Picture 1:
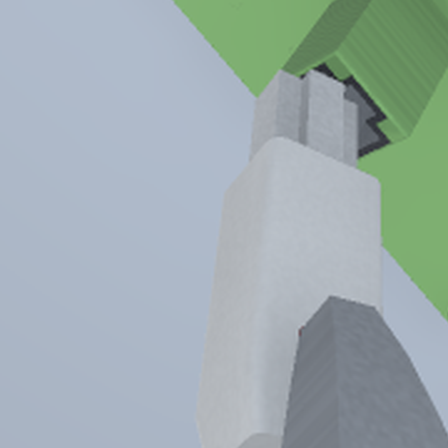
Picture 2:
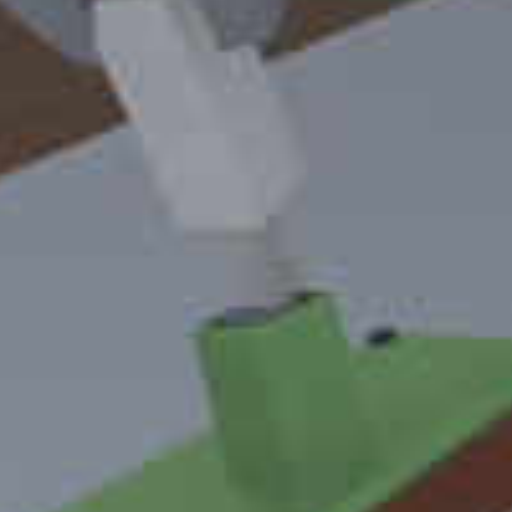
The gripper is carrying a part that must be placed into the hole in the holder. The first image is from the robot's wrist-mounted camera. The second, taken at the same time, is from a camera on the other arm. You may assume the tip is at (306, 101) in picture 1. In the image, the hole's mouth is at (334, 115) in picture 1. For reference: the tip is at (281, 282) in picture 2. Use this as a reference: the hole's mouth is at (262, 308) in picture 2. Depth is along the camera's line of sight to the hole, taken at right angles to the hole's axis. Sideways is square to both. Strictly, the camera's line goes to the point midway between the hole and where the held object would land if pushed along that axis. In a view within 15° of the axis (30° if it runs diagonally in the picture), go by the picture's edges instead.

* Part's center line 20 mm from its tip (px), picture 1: (299, 220)
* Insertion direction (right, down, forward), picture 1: [0.44, -0.49, 0.76]
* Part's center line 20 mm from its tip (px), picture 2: (233, 172)
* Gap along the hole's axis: 2 mm
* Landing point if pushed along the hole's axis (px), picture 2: (284, 297)
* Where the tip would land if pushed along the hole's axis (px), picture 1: (313, 90)

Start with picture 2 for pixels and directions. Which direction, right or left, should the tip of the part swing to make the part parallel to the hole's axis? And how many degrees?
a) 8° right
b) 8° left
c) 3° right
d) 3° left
b

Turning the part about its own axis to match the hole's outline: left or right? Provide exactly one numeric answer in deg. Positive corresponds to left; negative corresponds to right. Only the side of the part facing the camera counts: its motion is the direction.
15

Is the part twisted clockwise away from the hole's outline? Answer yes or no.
No

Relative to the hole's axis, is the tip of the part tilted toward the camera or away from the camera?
Away

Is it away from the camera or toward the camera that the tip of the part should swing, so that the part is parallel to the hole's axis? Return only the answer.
Toward

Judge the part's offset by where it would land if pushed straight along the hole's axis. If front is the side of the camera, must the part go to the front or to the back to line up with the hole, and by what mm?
To the front, 3 mm.

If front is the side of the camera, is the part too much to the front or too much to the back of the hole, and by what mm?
Too much to the back, 3 mm.
